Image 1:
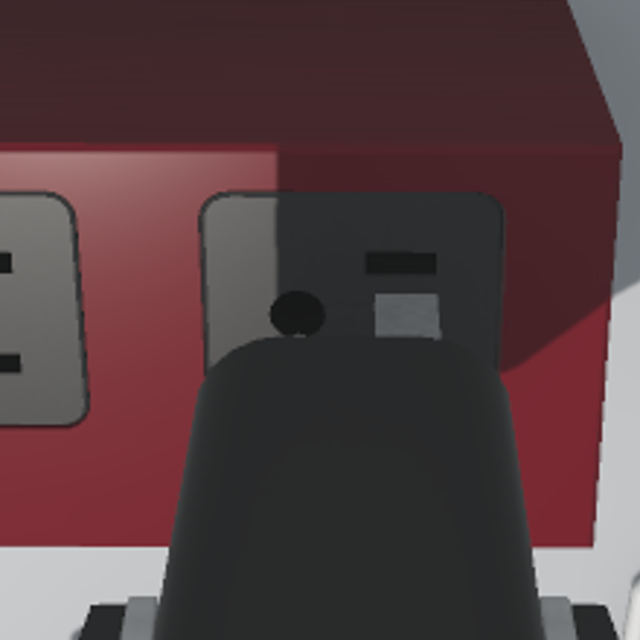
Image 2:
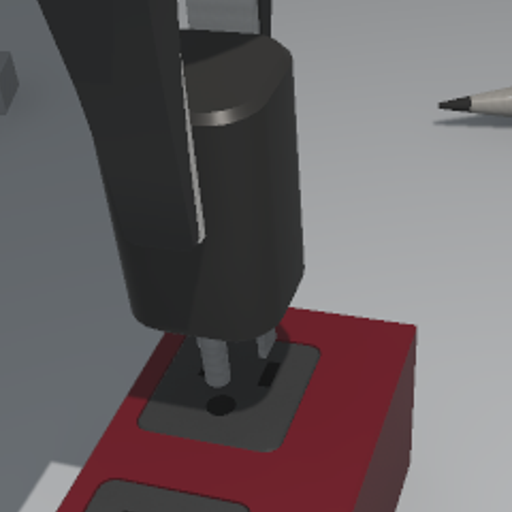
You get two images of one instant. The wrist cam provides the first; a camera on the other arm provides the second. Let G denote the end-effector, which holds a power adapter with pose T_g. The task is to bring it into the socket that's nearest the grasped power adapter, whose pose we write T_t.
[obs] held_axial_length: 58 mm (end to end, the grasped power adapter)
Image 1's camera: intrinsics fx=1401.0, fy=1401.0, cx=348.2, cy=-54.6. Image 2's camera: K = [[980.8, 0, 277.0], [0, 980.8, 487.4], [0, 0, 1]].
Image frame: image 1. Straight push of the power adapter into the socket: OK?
Yes. It's lined up and straight, so slide it straight in.
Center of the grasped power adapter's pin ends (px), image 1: [354, 351]
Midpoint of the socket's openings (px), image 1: [352, 314]
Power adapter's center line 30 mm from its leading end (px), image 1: [351, 570]
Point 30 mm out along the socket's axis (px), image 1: [351, 515]
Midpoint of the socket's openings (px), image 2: [231, 385]
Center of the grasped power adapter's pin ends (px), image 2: [228, 360]
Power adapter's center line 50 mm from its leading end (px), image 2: [195, 118]
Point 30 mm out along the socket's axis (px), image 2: [214, 259]
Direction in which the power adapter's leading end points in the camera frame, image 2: [0.07, 0.67, 0.74]
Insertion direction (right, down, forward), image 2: [0.07, 0.67, 0.74]
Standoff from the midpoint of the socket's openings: 6.3 mm
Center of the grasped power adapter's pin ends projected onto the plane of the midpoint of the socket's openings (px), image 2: [232, 384]
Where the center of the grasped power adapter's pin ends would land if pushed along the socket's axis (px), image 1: [355, 315]
